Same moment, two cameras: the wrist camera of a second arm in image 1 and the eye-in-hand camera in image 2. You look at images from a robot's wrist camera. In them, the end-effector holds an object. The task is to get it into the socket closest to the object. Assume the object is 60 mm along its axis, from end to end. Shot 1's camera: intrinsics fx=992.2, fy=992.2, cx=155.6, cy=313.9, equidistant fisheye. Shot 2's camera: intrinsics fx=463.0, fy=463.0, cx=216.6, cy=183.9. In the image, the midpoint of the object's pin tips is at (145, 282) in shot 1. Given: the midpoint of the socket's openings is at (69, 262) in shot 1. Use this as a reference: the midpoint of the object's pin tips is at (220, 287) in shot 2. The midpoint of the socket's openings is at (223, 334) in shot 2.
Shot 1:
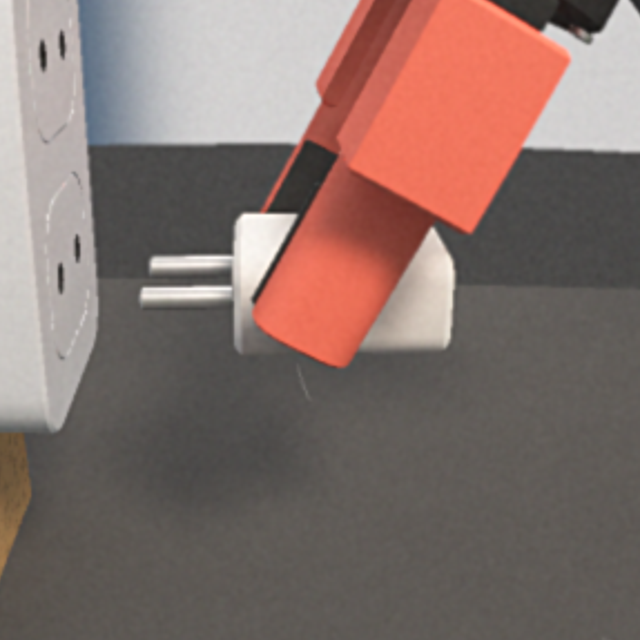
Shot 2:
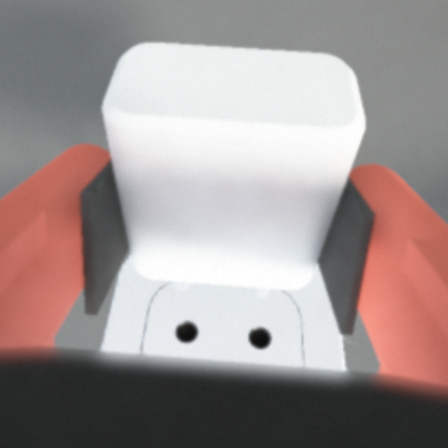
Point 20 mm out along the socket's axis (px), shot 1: (166, 261)
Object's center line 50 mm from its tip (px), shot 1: (389, 279)
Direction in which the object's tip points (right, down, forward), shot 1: [-0.99, 0.01, 0.11]
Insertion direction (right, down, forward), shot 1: [-0.99, 0.01, 0.11]
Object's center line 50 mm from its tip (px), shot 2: (231, 133)
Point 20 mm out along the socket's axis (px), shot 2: (226, 297)
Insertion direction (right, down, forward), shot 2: [-0.03, 0.66, 0.75]
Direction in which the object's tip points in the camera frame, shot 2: [-0.03, 0.66, 0.75]
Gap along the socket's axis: 15 mm
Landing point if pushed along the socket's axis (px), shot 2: (218, 315)
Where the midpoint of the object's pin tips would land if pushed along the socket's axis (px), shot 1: (72, 283)
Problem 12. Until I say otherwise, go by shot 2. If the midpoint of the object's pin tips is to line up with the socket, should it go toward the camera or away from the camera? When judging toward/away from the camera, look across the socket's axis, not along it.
Toward
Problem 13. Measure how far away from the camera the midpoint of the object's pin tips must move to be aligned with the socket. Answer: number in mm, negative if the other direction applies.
-5
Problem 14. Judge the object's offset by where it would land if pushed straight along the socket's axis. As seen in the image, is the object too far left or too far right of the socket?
Too far left
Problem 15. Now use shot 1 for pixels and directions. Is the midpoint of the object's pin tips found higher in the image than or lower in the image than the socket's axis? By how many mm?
Lower, 4 mm
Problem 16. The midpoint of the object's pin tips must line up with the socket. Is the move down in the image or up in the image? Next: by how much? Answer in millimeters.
Up, 4 mm
